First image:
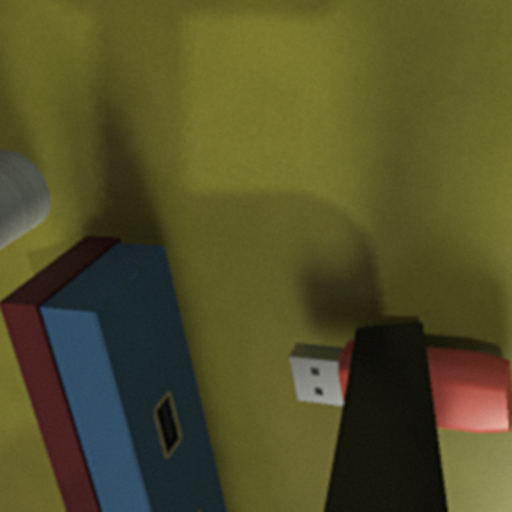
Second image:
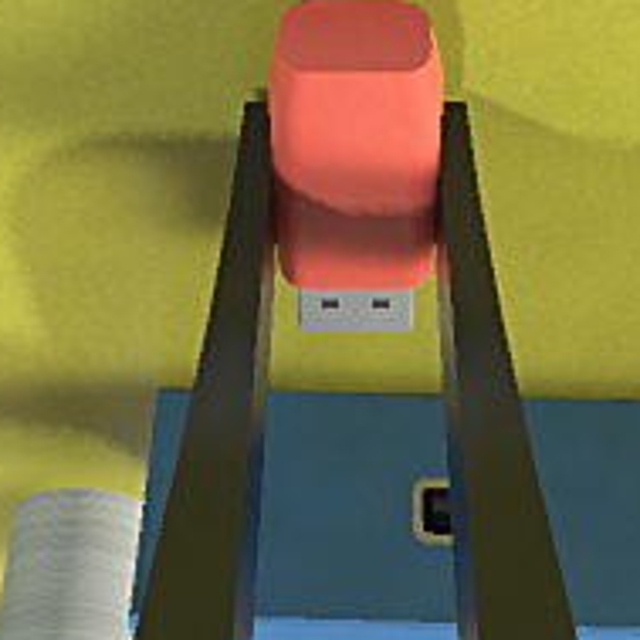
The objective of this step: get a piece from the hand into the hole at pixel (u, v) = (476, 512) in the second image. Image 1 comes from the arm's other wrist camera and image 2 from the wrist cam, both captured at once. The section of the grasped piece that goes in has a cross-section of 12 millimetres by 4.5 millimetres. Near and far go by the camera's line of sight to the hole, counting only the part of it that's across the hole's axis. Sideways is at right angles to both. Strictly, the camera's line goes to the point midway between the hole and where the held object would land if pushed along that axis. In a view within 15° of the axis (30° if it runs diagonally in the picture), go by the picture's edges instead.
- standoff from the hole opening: 32.3 mm
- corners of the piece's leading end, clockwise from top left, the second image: [300, 291], [410, 291], [412, 332], [299, 332]
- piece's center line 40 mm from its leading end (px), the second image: [355, 81]
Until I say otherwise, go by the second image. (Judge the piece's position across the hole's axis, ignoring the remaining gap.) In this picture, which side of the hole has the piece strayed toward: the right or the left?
It has strayed toward the left.
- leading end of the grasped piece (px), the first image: [296, 371]
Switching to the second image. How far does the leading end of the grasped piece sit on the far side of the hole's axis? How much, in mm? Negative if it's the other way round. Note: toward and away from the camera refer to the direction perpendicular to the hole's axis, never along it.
5.1
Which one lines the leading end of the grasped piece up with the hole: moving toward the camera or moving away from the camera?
toward
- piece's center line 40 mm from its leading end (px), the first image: [477, 391]
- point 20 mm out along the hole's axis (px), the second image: [484, 428]
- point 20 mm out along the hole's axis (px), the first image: [245, 436]
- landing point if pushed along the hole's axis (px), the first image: [169, 356]
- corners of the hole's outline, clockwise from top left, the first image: [168, 395], [179, 438], [167, 454], [155, 410]
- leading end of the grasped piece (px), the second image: [355, 311]
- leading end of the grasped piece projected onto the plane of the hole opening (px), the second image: [355, 455]
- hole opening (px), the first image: [167, 424]
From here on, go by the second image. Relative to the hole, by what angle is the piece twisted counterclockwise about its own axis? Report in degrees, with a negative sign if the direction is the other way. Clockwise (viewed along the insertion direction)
1
